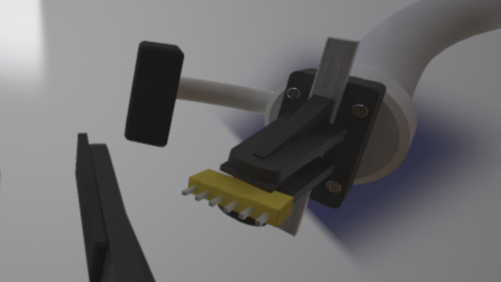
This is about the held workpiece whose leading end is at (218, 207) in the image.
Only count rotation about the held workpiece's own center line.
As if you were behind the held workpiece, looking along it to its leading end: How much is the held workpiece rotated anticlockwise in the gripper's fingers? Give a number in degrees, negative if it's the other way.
-8
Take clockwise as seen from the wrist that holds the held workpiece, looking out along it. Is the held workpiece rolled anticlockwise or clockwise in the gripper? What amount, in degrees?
Clockwise, 8 deg
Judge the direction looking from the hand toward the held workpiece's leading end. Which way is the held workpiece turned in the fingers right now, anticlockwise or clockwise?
Clockwise
